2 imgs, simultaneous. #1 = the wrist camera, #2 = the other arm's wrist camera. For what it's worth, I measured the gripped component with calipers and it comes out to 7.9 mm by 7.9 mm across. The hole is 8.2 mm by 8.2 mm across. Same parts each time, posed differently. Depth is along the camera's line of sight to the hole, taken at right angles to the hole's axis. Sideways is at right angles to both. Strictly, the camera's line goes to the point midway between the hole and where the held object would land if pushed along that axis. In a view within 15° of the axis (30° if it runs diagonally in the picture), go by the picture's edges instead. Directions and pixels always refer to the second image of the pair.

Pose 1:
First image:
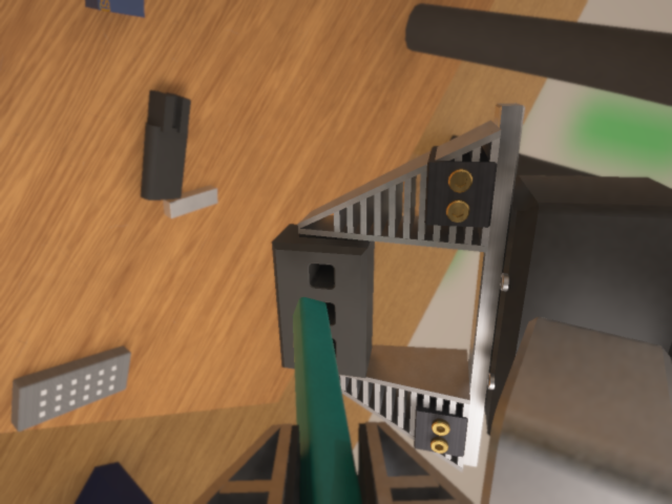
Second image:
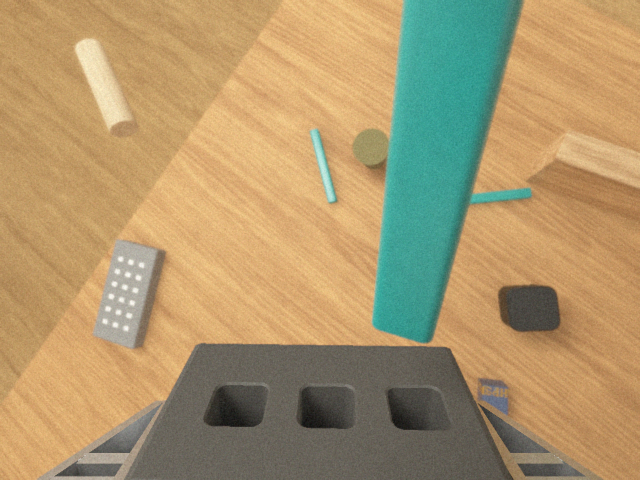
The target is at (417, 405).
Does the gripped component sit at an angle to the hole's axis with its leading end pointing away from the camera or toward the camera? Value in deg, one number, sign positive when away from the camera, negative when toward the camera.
+18

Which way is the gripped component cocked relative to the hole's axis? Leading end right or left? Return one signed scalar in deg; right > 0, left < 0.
-4
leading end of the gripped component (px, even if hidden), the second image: (406, 315)

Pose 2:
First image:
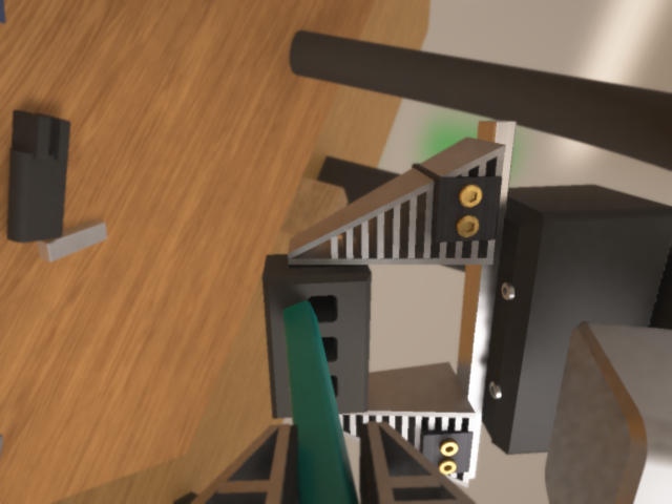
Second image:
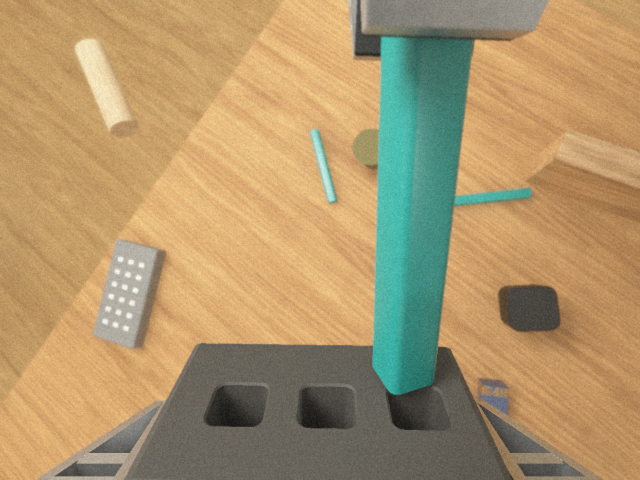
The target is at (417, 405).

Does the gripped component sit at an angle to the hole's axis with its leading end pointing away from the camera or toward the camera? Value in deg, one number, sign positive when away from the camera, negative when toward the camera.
+4

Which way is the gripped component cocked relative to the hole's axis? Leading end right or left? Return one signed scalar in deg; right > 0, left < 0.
+1
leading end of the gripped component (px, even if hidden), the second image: (402, 374)

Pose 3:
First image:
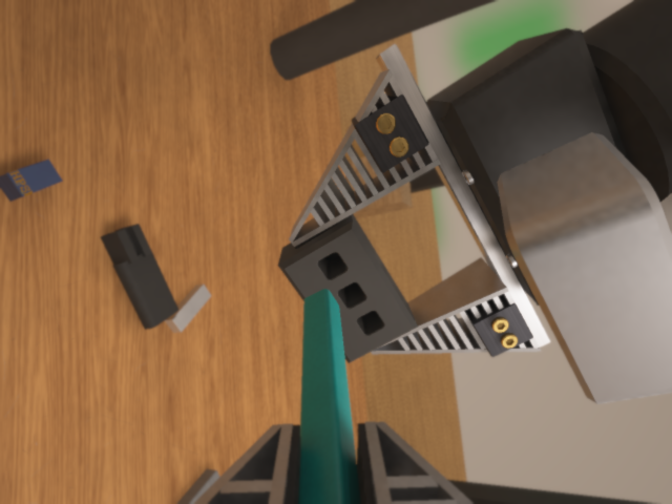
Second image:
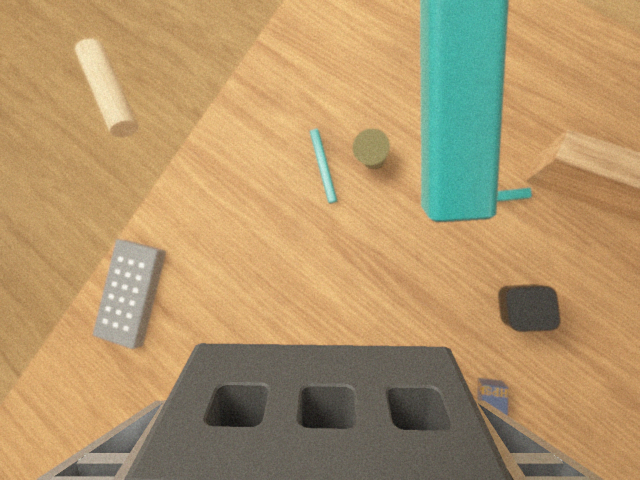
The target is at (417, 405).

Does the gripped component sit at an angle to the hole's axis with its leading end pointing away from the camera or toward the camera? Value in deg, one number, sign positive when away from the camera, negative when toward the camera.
0

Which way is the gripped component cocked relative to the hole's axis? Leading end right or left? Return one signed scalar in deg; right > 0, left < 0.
+6
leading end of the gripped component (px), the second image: (456, 213)

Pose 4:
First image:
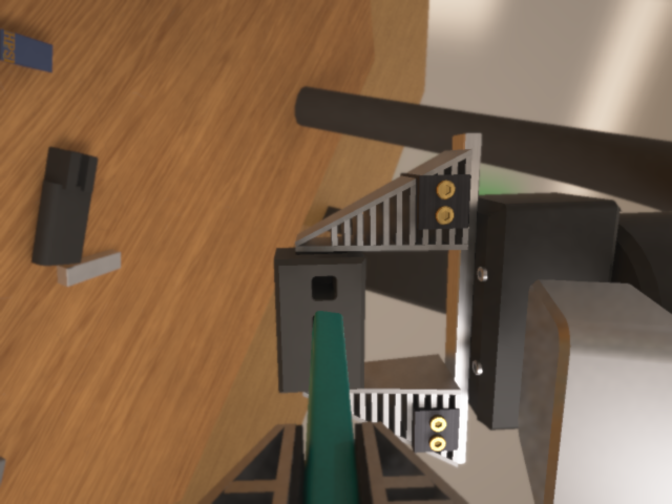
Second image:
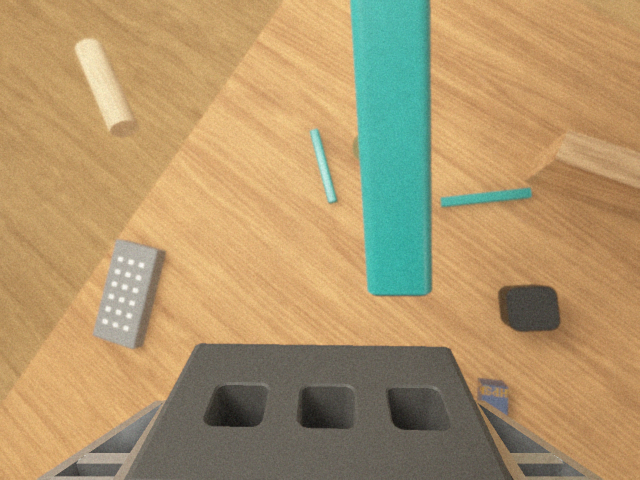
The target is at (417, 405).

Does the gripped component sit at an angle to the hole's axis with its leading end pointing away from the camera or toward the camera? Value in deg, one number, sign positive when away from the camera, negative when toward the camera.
-2

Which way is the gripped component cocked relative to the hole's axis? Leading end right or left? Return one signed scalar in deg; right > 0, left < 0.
+6
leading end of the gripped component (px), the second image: (399, 284)

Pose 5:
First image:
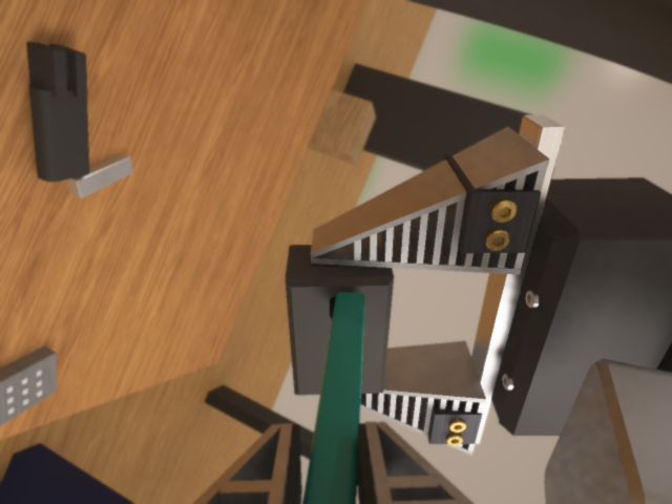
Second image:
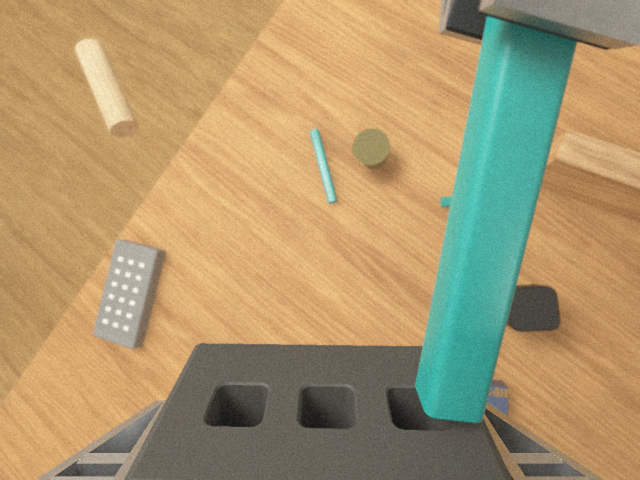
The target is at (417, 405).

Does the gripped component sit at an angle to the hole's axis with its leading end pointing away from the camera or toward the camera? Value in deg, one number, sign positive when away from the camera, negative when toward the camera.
-8

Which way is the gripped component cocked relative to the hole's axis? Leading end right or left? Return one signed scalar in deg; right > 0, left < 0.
-4
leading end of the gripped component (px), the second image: (446, 403)

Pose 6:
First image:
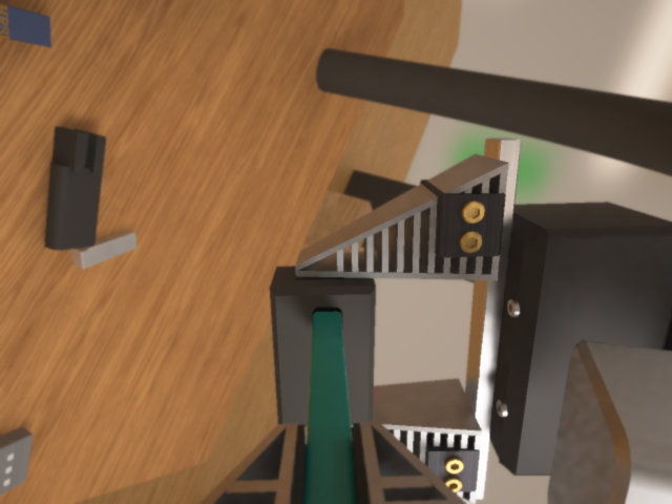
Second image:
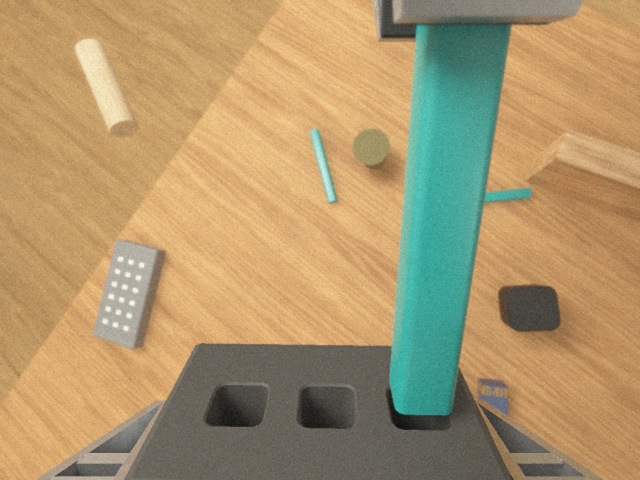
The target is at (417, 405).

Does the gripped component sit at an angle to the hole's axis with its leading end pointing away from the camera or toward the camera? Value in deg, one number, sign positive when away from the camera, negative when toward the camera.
0

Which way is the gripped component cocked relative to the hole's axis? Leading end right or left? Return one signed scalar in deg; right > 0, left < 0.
0
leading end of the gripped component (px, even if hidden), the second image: (418, 396)
